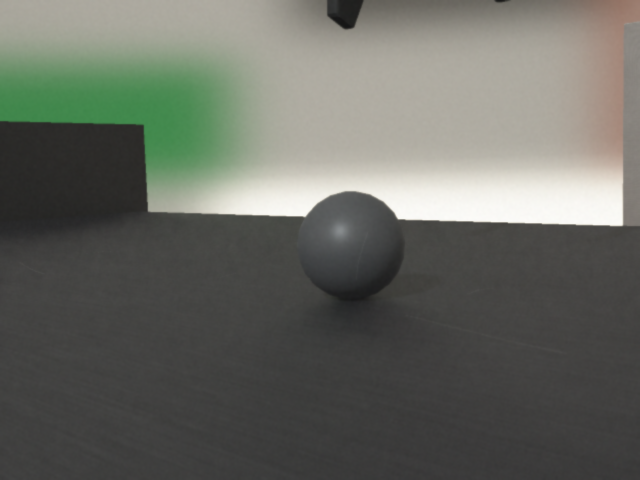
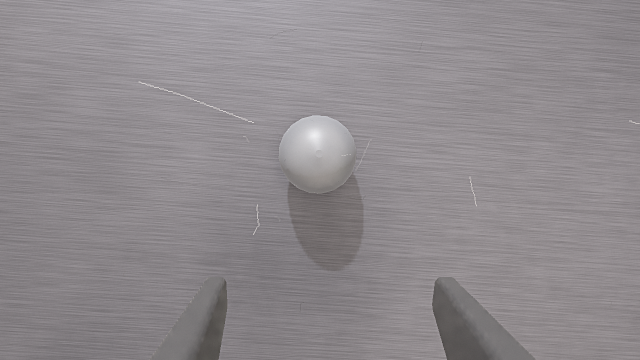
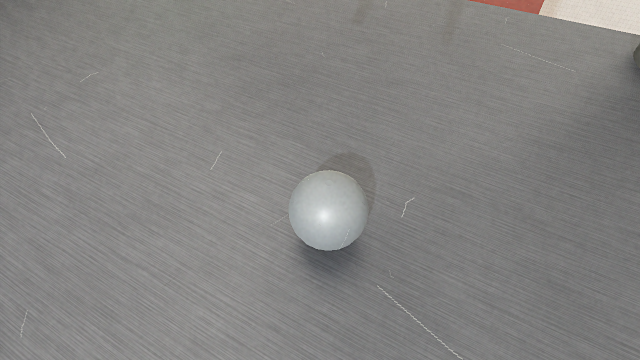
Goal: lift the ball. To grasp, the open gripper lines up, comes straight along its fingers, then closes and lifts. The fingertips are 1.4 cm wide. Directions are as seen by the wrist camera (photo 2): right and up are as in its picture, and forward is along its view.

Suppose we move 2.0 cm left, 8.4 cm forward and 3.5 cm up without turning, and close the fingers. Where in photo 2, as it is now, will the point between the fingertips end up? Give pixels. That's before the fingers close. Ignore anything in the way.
(287, 183)

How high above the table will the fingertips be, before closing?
2.1 cm

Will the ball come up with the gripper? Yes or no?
No

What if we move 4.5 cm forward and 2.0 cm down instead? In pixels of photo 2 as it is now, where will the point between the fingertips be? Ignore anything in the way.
(328, 317)

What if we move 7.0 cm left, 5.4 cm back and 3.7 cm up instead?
(6, 176)

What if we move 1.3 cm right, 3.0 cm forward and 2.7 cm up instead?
(363, 203)

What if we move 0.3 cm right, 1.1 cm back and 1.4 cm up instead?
(343, 254)
